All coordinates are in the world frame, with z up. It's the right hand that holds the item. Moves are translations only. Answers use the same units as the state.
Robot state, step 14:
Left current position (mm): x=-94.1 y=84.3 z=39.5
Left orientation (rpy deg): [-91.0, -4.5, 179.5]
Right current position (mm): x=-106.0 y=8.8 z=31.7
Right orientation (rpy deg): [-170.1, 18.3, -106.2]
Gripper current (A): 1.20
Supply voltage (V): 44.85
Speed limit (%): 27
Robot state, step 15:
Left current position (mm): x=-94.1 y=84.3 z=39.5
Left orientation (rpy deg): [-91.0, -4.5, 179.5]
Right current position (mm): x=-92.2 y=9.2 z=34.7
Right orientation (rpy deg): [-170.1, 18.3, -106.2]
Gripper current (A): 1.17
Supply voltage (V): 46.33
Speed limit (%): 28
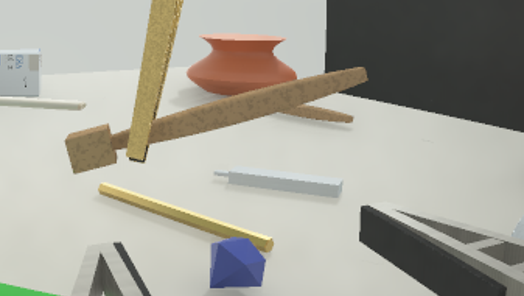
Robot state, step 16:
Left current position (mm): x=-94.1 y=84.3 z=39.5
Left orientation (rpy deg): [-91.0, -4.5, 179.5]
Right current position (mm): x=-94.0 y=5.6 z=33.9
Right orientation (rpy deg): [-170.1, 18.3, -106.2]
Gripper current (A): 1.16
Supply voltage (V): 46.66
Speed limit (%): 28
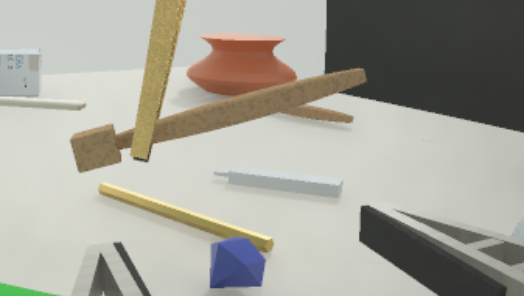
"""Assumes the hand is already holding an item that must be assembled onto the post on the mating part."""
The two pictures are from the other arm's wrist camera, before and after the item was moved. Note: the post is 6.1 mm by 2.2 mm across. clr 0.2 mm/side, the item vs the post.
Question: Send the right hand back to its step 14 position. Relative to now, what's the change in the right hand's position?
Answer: x=-12.0 y=3.2 z=-2.2
